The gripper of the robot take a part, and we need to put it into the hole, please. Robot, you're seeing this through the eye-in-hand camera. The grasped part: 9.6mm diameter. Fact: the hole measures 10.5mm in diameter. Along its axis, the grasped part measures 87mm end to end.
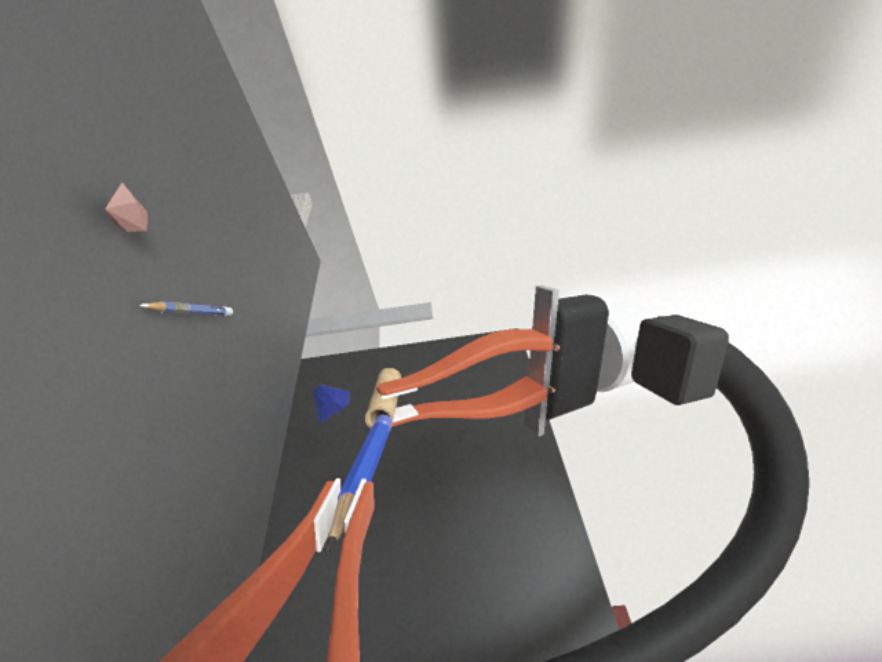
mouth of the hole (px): (379, 419)
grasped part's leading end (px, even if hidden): (384, 422)
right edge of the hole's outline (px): (388, 421)
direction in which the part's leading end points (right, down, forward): [0.03, -0.18, 0.98]
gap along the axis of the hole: 2.1 mm
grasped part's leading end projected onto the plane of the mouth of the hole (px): (384, 419)
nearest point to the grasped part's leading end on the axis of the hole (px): (378, 421)
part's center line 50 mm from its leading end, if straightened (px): (367, 493)
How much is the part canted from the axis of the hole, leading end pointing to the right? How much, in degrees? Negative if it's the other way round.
5
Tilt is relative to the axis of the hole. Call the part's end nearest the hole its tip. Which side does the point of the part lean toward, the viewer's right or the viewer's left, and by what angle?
The viewer's right, 5°
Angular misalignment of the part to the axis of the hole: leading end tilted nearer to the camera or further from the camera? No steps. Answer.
further
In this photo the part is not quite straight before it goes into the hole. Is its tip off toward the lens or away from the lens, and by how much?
Away from the lens, 7°
